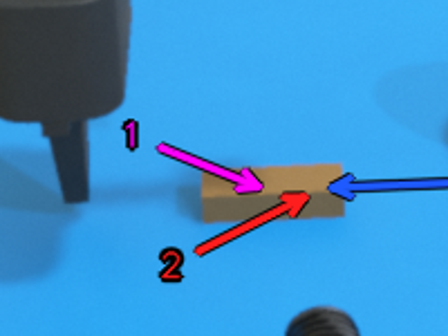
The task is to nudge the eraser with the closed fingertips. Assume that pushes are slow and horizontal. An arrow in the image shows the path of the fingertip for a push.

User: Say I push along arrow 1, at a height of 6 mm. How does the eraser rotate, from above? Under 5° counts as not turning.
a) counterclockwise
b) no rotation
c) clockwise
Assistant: a
